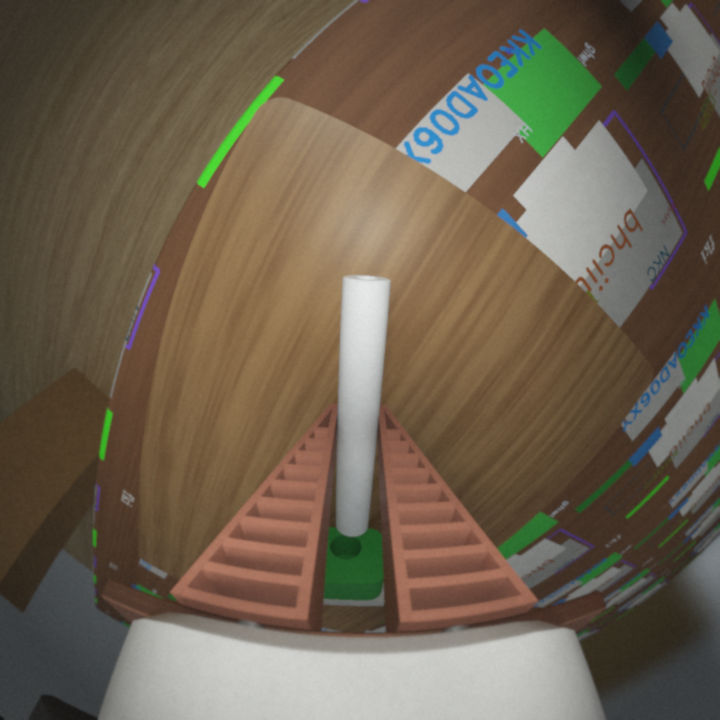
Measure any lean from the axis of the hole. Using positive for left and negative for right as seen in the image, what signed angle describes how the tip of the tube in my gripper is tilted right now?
2°
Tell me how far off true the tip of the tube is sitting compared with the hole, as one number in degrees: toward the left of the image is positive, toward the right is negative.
2°
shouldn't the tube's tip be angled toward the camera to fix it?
no
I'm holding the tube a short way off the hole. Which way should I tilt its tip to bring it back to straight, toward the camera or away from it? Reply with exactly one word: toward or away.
away
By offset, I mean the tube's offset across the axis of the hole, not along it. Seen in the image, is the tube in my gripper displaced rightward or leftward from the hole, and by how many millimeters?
Rightward, 3.5 mm
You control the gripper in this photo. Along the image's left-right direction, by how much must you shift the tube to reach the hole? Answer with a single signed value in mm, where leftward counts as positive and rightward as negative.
+3.5 mm
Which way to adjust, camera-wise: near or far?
Near.
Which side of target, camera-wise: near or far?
Far.
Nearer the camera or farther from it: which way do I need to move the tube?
Nearer the camera.
